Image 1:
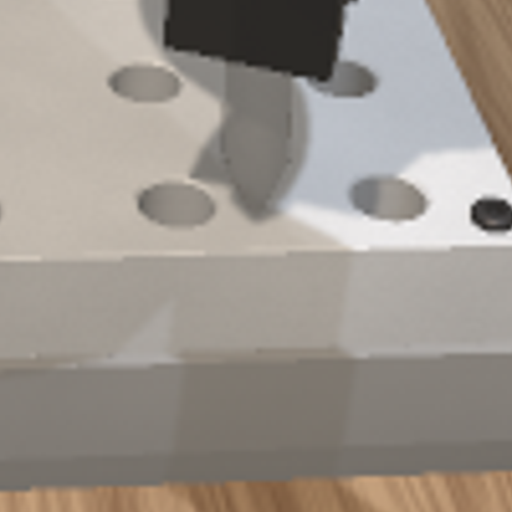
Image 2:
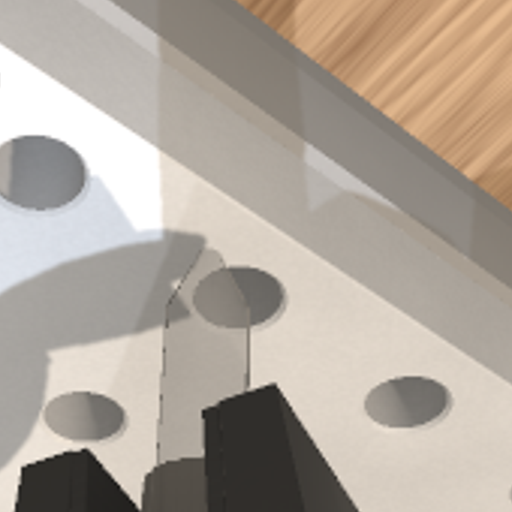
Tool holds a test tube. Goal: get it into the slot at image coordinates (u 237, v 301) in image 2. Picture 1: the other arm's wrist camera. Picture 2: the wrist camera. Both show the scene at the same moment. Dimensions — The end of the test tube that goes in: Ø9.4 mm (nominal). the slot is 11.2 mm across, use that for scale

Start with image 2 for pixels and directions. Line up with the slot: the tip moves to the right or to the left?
right
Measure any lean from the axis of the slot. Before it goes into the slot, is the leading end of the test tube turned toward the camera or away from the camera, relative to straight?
toward
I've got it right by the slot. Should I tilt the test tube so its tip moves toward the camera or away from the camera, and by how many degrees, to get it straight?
Tip away from the camera, 7°
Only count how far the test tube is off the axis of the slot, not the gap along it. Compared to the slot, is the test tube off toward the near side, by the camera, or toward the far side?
Toward the near side, 11.1 mm.
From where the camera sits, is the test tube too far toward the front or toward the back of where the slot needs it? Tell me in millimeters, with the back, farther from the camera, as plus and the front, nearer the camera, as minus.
-11.1 mm
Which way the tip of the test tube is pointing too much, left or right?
It points too much to the right.
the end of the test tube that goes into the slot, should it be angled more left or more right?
left
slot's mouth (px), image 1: (177, 201)
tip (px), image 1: (254, 208)
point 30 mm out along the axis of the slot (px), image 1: (192, 28)
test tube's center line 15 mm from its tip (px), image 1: (257, 115)
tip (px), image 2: (209, 254)
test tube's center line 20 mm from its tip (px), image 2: (204, 399)
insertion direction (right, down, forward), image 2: [0.02, -0.67, 0.75]
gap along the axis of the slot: 2.7 mm
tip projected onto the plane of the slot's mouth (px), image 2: (208, 238)
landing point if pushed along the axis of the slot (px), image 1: (252, 223)
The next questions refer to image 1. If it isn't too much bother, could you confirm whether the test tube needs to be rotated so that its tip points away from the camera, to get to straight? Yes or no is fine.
Yes
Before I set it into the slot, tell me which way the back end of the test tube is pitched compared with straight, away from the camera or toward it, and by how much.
Away from the camera by 7°
